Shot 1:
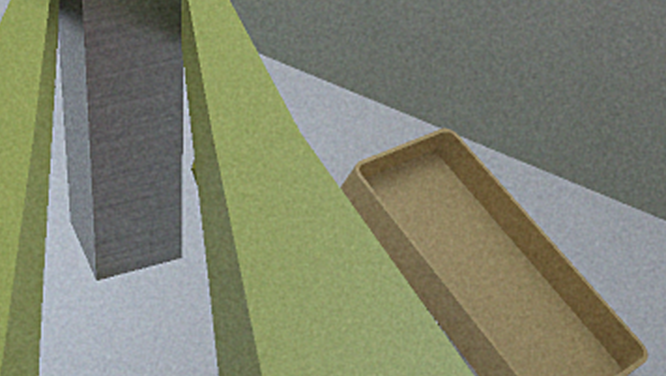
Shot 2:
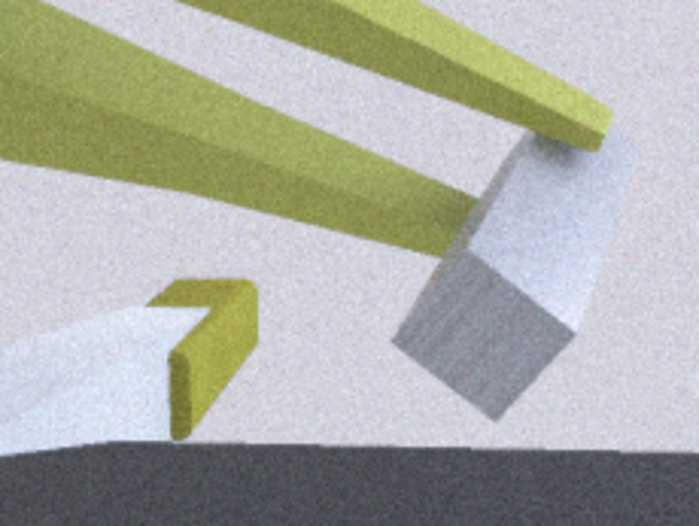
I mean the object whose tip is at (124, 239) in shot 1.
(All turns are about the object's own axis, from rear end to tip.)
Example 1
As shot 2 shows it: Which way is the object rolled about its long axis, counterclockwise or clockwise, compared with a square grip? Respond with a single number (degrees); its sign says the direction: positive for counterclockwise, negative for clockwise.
-18
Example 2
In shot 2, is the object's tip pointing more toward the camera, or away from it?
toward
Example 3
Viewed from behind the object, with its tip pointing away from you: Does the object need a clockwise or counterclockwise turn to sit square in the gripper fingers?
clockwise
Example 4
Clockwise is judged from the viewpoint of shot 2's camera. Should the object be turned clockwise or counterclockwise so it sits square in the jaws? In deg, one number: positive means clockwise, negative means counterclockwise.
-18
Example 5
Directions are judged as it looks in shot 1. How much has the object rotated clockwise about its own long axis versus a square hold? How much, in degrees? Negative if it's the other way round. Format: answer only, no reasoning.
-18
